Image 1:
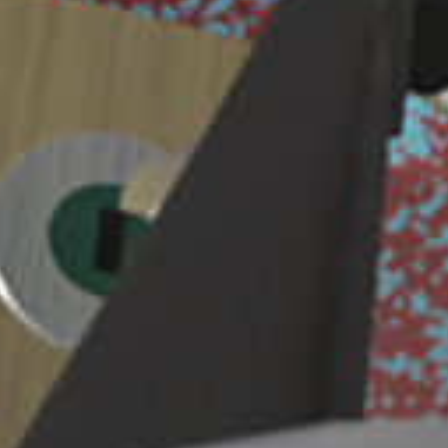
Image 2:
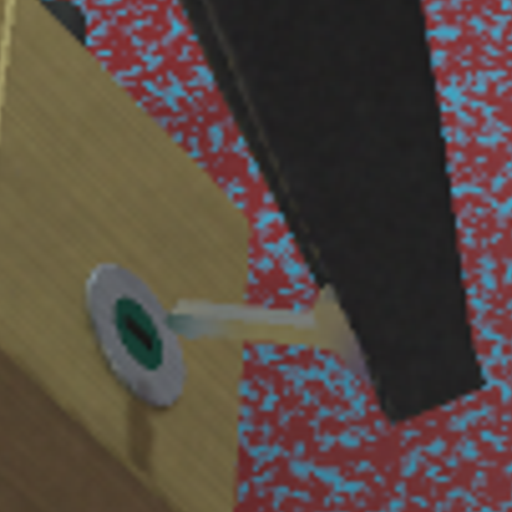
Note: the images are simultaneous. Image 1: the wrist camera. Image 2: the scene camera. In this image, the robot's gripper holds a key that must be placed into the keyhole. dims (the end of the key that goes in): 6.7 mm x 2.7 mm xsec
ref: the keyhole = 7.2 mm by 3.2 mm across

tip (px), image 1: (132, 207)
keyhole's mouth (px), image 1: (112, 241)
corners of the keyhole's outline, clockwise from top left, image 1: (100, 205), (132, 212), (124, 277), (92, 270)
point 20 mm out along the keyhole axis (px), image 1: (175, 135)
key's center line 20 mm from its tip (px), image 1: (292, 107)
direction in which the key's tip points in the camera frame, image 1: [-0.79, 0.50, 0.35]
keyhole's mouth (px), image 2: (138, 333)
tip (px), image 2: (171, 318)
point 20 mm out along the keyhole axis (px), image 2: (239, 281)
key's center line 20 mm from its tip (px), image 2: (269, 328)
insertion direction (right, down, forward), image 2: [-0.82, 0.40, 0.42]
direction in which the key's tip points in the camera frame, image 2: [-0.79, -0.10, 0.60]
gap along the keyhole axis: 0.6 cm
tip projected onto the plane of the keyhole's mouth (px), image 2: (139, 334)
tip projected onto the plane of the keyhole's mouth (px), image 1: (113, 239)

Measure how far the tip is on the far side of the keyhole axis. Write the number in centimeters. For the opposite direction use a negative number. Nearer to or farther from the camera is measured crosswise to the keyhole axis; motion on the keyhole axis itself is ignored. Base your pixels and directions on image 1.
0.0

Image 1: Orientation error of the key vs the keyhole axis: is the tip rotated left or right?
left

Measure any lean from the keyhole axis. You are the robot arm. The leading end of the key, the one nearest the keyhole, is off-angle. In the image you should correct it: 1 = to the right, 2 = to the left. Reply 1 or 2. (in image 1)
1

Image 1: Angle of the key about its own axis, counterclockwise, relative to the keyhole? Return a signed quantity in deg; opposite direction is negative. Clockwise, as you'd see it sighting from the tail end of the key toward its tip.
0

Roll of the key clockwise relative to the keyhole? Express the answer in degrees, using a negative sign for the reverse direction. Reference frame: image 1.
0

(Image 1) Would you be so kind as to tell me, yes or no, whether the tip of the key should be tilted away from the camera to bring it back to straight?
Yes

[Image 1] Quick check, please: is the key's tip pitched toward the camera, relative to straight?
Yes

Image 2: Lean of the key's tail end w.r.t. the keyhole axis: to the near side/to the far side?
near side

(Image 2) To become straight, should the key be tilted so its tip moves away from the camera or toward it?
It should be tilted so its tip moves toward the camera.
